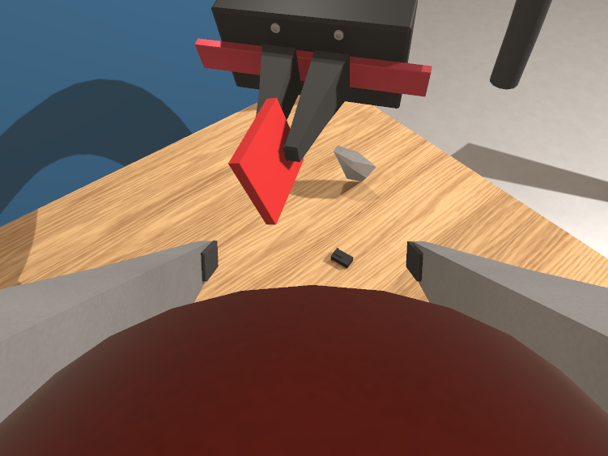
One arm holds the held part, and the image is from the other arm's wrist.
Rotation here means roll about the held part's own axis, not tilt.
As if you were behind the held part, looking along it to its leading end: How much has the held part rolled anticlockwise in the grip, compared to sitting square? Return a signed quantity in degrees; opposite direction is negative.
-17

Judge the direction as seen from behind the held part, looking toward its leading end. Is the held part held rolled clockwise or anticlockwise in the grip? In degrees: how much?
clockwise, 17°

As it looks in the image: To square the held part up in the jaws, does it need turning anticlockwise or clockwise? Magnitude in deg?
clockwise, 17°

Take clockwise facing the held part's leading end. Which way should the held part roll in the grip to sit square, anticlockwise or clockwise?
clockwise
